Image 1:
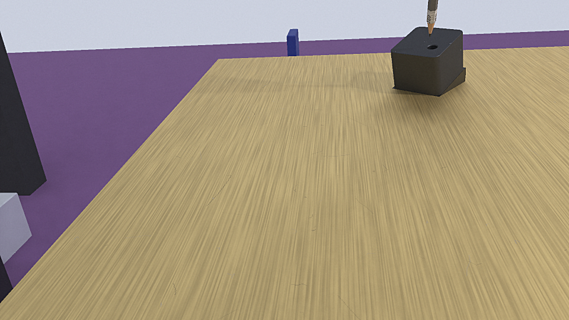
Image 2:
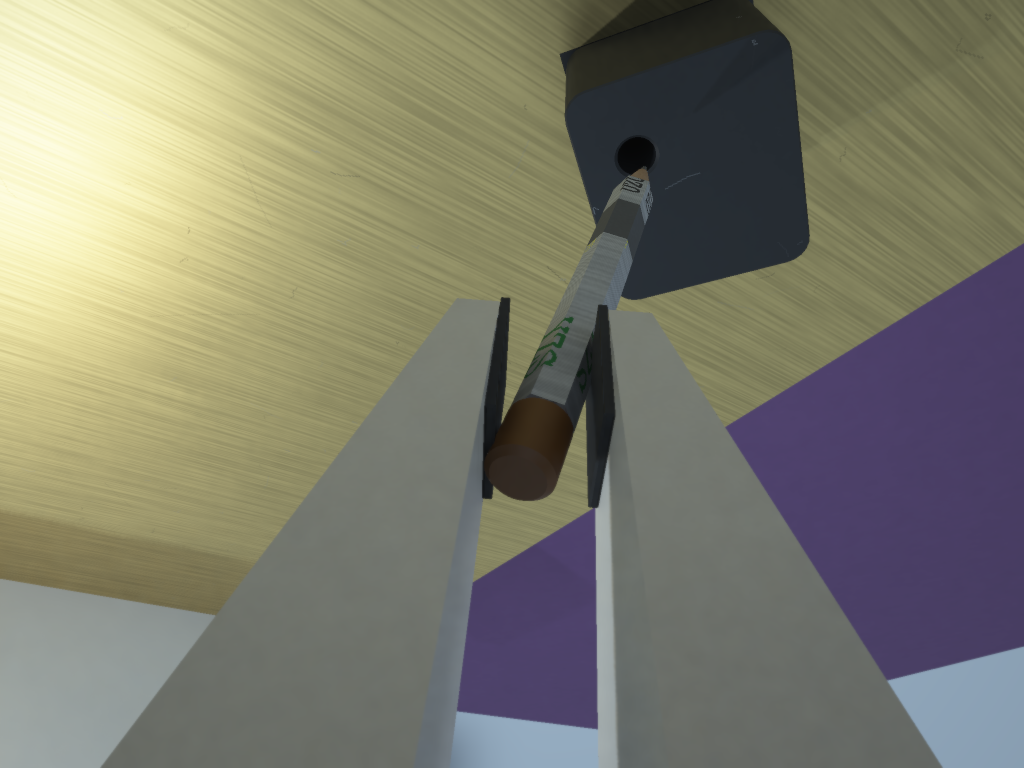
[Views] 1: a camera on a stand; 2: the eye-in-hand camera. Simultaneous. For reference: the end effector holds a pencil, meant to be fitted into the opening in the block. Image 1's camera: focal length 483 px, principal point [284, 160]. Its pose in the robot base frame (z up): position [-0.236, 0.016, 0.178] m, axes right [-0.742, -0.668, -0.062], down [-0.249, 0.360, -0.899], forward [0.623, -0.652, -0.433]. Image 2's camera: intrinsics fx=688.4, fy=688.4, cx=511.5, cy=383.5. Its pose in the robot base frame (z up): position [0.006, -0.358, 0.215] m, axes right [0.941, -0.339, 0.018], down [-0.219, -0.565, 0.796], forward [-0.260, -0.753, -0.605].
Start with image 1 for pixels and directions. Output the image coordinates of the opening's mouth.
[432, 46]

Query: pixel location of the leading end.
[429, 36]

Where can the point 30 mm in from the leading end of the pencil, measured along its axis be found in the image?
[432, 12]

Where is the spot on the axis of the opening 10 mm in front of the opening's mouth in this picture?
[431, 38]

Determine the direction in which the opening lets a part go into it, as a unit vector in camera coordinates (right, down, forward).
[0.23, 0.78, 0.59]

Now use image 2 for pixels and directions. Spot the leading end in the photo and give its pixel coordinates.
[644, 168]

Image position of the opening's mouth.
[636, 157]

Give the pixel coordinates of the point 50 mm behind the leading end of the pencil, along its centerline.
[611, 249]

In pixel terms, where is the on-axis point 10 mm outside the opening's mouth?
[639, 171]

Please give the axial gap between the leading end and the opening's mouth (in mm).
12.6 mm

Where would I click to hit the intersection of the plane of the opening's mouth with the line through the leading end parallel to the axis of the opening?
[640, 150]

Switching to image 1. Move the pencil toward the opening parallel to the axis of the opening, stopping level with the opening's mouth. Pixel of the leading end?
[430, 47]

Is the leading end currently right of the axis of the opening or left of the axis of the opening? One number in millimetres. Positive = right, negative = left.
-2.0

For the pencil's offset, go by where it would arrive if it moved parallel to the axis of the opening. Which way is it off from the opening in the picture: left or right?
Left

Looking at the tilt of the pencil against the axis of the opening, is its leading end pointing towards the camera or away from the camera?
Away

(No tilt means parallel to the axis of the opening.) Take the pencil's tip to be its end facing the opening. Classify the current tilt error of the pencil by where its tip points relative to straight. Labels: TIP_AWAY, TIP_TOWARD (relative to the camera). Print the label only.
TIP_AWAY

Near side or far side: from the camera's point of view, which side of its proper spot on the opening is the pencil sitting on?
Near side

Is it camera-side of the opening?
Yes.

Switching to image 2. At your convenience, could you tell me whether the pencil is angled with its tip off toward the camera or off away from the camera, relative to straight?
Away

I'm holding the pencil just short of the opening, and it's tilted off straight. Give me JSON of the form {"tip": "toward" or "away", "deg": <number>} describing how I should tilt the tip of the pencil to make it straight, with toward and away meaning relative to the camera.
{"tip": "toward", "deg": 6}
